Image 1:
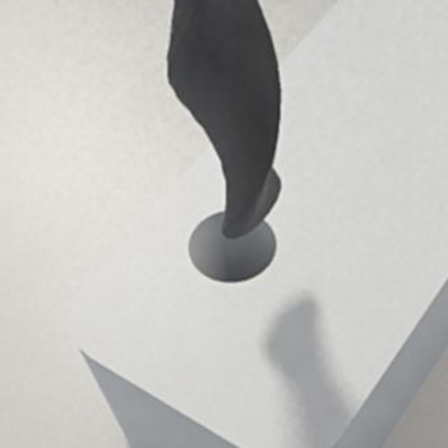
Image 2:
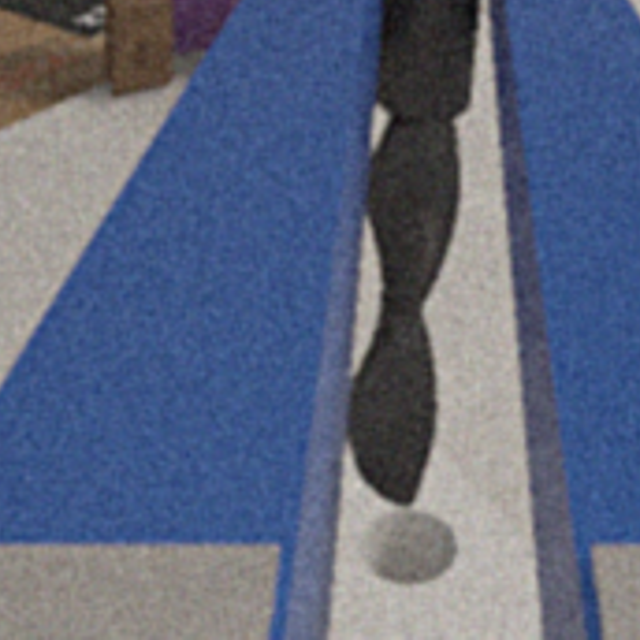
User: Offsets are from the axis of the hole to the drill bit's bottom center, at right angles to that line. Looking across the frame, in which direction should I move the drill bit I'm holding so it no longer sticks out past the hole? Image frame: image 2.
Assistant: To the right.
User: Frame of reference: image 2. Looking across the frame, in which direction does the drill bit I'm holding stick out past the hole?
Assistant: To the left.
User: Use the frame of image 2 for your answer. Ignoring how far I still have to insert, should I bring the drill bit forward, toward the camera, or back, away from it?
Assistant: I should bring it back.
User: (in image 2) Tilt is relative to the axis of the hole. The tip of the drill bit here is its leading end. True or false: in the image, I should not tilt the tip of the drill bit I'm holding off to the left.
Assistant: True
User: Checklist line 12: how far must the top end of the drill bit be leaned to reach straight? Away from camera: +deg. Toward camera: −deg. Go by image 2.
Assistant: -3°
